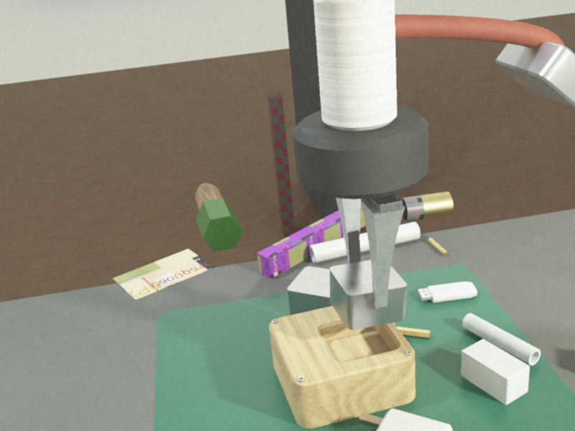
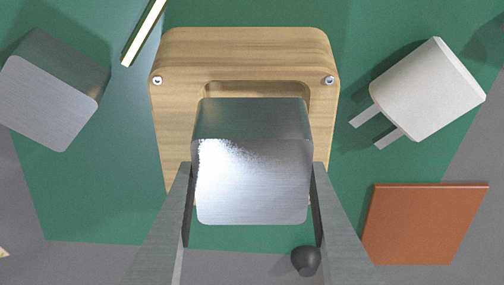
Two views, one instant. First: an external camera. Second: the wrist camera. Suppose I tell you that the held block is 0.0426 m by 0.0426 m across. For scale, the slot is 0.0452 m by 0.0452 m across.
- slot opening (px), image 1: [357, 336]
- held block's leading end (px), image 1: [366, 309]
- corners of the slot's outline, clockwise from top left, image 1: [318, 326], [375, 313], [400, 347], [338, 362]
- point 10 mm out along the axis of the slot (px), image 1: [357, 324]
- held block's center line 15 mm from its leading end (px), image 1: [366, 290]
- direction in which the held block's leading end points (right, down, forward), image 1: [0.03, 0.91, 0.41]
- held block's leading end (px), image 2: [252, 141]
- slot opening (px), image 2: [254, 125]
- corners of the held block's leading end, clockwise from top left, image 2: [196, 97], [307, 97], [299, 179], [204, 179]
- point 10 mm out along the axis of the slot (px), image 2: [254, 139]
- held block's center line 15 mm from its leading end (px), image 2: [252, 164]
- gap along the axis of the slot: 20.3 mm
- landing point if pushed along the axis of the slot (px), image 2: [252, 111]
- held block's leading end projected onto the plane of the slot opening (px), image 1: [367, 333]

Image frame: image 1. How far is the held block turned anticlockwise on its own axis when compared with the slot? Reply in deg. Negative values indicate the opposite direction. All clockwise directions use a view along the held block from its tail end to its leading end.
0.0

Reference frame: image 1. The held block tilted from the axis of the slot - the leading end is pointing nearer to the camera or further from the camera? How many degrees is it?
nearer, 1.1°

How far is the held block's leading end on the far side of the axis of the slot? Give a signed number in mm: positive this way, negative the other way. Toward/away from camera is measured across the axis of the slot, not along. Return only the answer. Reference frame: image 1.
3.5
